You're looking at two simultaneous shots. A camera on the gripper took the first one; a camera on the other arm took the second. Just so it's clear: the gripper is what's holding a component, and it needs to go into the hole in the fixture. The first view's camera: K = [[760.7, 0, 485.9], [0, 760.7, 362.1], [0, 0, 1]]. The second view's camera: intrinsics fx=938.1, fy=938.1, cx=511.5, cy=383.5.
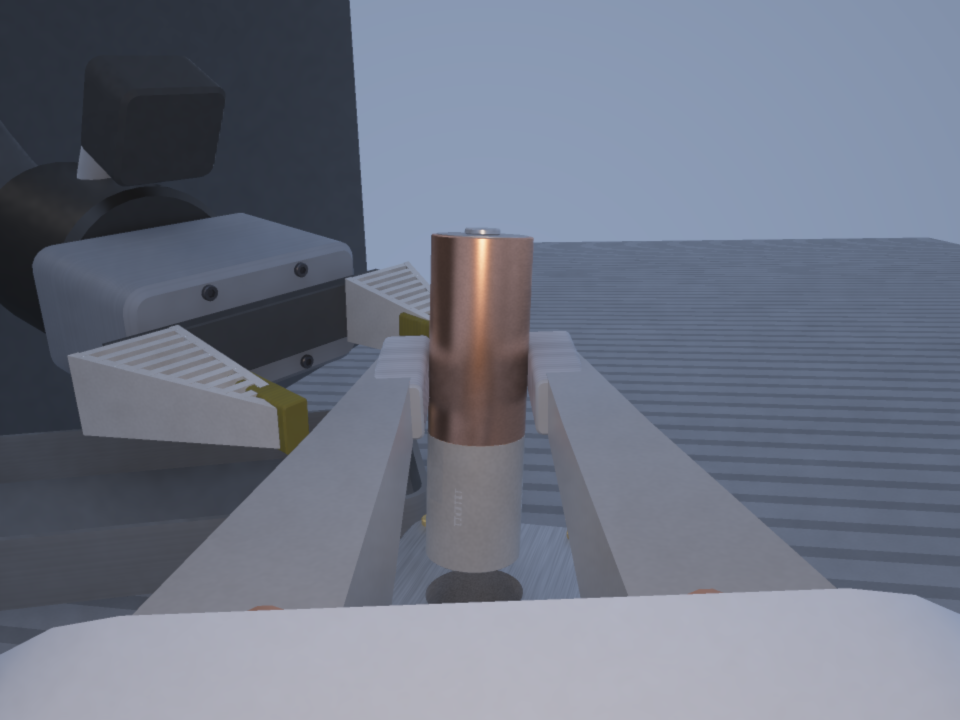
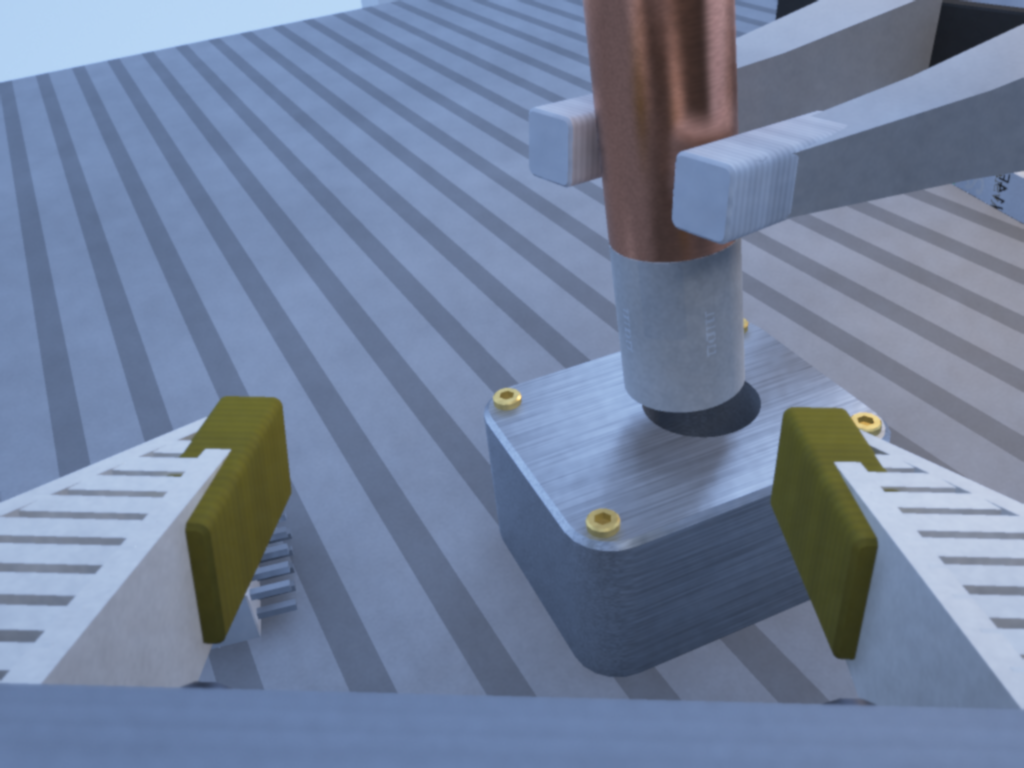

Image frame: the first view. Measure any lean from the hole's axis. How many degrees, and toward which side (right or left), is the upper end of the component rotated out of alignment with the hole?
4° to the right
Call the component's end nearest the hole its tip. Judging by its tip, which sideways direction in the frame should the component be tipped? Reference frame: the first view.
Right
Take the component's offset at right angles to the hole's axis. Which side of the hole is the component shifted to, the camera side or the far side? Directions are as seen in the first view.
The far side, 5 mm.
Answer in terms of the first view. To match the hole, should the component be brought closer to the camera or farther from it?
Closer
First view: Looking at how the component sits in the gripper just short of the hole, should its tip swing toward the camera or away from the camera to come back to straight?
Its tip should swing 2° away from the camera.
